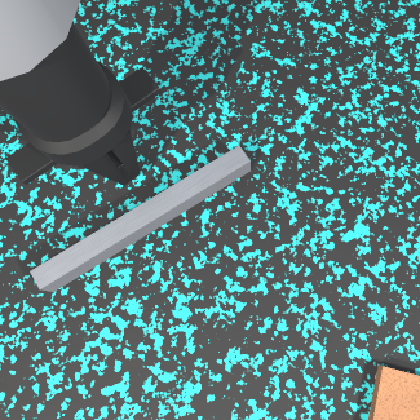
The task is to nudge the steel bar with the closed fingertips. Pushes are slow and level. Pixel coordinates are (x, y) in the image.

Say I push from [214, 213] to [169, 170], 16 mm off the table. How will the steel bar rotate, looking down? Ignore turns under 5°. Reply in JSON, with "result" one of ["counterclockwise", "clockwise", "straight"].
{"result": "counterclockwise"}
